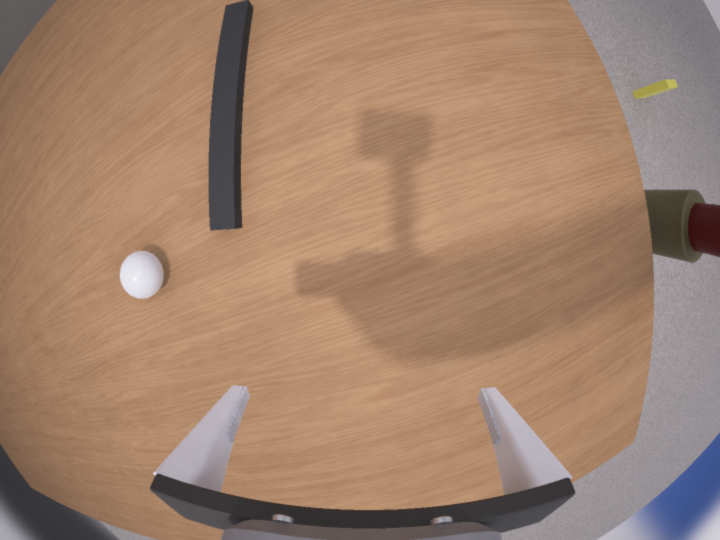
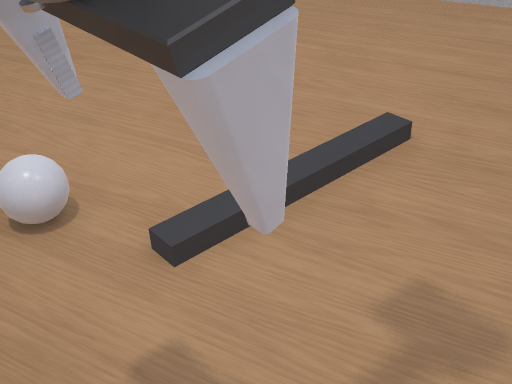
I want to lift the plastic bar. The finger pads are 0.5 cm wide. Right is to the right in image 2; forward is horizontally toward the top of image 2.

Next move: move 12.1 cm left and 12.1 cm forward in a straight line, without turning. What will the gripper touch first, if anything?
Nothing
